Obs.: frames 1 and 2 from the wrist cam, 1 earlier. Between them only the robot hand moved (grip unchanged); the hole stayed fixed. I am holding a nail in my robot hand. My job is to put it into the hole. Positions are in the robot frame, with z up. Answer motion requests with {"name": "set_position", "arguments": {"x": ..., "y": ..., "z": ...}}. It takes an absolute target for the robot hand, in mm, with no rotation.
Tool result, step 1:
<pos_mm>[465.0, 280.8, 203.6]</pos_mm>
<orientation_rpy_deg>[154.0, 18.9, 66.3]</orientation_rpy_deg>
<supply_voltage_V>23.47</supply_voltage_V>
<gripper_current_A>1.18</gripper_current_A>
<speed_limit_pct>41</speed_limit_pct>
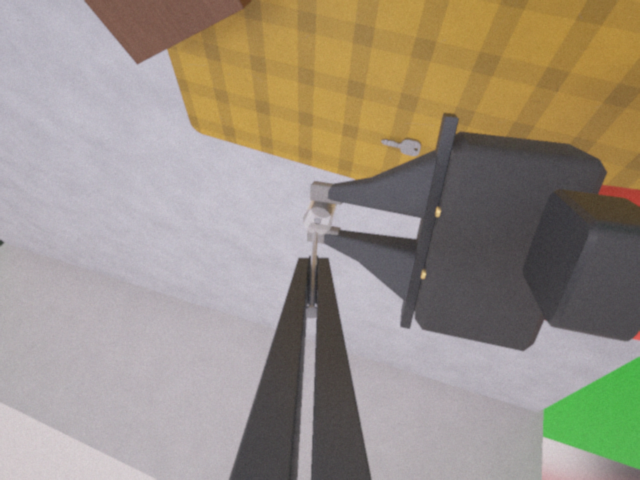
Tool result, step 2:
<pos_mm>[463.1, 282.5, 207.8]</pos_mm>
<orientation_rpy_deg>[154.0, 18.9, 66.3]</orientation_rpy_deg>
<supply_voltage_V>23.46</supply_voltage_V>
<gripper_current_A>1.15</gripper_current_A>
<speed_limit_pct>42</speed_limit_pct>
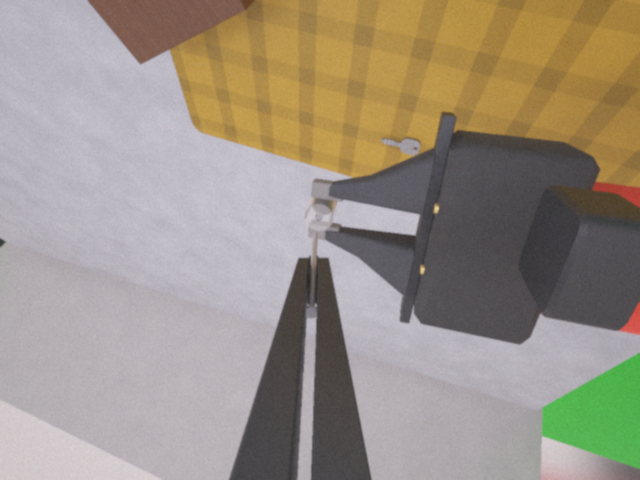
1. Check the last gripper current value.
1.15 A
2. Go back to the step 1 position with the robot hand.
{"name": "set_position", "arguments": {"x": 465.0, "y": 280.8, "z": 203.6}}
